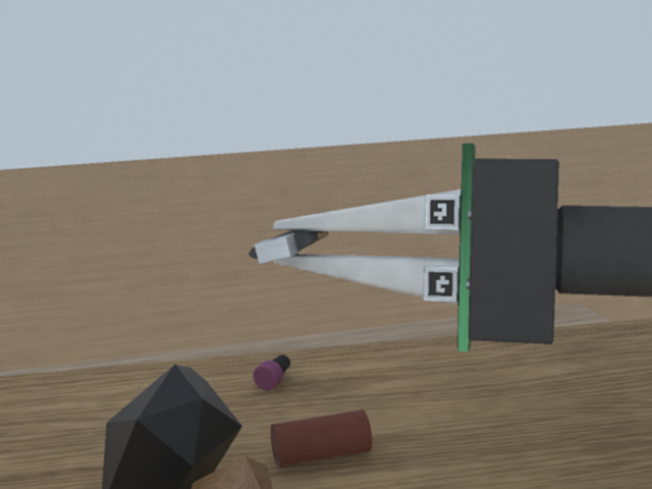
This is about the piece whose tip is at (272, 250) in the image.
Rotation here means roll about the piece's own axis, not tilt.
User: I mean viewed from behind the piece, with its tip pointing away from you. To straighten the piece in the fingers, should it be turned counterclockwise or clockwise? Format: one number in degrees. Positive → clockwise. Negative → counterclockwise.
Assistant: -15
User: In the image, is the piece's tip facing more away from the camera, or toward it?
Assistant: toward
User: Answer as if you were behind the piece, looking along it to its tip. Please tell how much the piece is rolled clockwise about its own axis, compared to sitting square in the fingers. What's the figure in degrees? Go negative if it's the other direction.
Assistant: 15
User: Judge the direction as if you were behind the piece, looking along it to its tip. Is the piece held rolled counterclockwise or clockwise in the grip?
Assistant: clockwise
